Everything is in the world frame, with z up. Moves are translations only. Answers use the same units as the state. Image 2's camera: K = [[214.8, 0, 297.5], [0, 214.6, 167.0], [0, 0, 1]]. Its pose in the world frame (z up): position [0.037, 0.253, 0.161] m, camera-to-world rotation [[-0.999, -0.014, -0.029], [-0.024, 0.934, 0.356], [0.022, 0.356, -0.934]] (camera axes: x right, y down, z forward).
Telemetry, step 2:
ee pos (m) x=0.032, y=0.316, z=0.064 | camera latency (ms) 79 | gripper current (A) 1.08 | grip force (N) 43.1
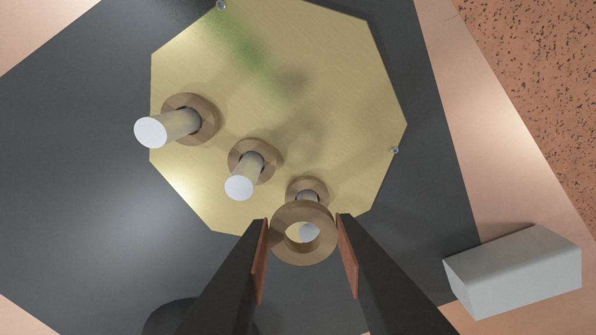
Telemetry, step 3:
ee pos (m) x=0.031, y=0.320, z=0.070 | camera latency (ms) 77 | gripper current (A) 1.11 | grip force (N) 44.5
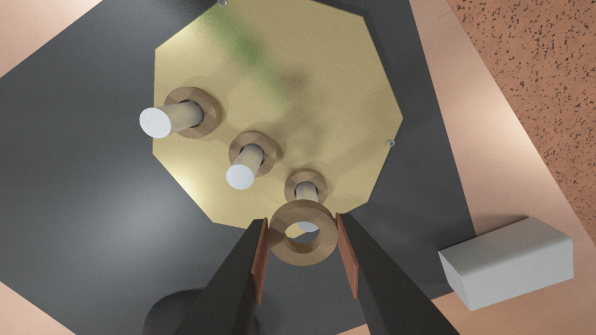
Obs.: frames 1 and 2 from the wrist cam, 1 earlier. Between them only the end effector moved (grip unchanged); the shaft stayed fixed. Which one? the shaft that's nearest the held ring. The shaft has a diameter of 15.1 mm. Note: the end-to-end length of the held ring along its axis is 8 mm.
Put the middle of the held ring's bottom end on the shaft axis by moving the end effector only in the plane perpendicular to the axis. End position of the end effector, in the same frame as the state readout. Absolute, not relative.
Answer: x=0.026, y=0.328, z=0.070
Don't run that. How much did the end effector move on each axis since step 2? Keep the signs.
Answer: x=-0.001, y=0.004, z=0.006
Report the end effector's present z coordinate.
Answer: 0.070
